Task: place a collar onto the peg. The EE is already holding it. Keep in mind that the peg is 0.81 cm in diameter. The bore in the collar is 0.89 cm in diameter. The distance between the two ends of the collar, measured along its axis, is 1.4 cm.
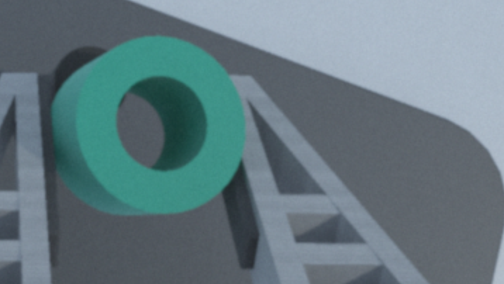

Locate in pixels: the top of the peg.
[90, 82]
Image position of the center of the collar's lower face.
[123, 134]
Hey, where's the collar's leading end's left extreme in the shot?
[46, 133]
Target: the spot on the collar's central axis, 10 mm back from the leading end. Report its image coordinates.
[149, 126]
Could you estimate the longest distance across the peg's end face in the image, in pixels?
75 px
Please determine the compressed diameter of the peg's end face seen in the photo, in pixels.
72 px
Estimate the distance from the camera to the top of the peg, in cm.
13.0 cm
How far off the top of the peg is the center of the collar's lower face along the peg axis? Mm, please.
Can't tell exactly from nearly end-on: about 0 to 11 mm. A side view would help.
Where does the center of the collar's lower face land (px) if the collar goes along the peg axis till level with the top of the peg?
[119, 136]
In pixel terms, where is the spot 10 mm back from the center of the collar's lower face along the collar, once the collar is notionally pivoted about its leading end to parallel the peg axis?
[141, 124]
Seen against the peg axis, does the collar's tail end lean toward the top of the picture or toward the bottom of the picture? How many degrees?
Down, 1°
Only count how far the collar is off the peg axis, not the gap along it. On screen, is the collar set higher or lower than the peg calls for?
lower
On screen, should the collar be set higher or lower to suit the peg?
higher
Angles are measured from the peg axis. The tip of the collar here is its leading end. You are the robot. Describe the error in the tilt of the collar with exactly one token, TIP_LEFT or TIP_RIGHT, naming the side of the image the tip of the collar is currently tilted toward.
TIP_LEFT
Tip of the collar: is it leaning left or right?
Left.
